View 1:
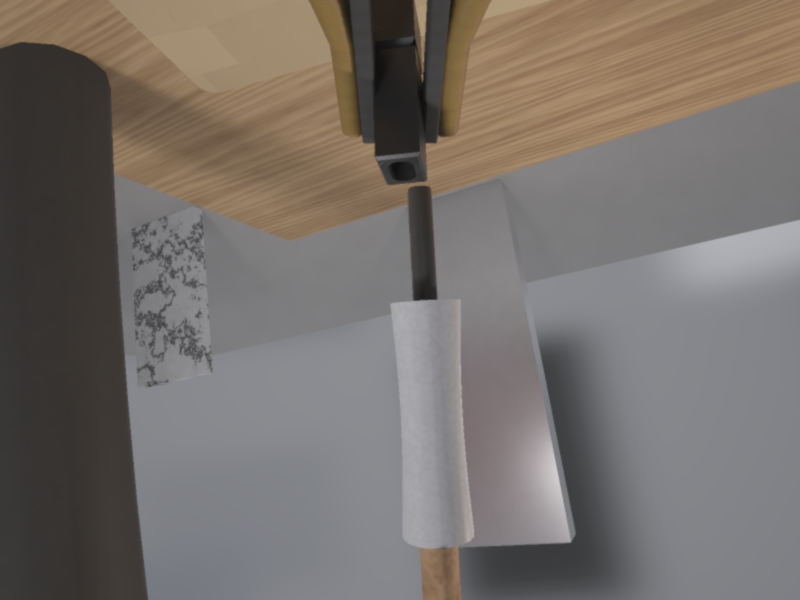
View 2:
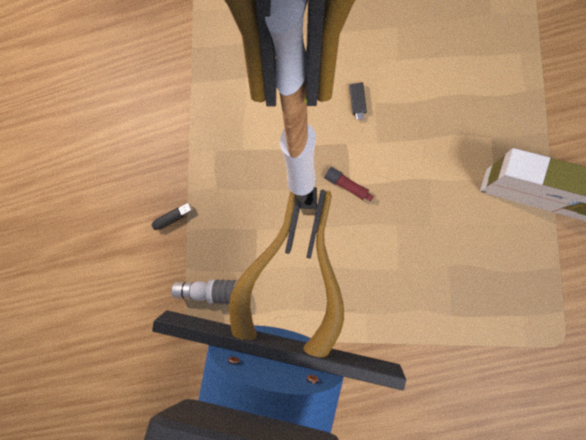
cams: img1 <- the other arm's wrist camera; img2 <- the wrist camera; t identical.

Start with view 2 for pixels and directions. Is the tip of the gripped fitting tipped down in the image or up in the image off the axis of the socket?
Down
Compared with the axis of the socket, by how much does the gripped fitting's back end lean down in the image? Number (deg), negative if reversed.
-10
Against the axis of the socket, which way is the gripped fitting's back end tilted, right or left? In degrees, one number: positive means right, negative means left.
1
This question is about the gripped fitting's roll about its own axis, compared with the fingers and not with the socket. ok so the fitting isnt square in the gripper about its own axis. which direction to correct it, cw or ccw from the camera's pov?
ccw
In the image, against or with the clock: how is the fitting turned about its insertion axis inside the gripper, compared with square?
with the clock
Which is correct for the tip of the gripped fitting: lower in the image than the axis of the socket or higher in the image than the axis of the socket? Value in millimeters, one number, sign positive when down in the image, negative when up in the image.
-0.6
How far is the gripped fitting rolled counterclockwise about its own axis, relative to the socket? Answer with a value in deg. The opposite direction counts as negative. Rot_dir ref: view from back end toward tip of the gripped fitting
-10
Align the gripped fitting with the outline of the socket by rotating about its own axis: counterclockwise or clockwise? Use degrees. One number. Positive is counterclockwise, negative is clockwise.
10
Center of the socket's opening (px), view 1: (402, 171)
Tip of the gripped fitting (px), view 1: (419, 190)
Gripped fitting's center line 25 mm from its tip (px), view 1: (428, 364)
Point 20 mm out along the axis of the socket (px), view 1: (407, 305)
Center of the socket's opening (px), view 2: (308, 197)
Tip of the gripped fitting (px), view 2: (302, 195)
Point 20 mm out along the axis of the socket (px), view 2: (306, 189)
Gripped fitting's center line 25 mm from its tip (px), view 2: (300, 171)
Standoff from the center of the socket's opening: 3.0 mm
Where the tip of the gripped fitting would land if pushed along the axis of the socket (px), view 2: (303, 196)
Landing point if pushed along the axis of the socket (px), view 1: (418, 171)
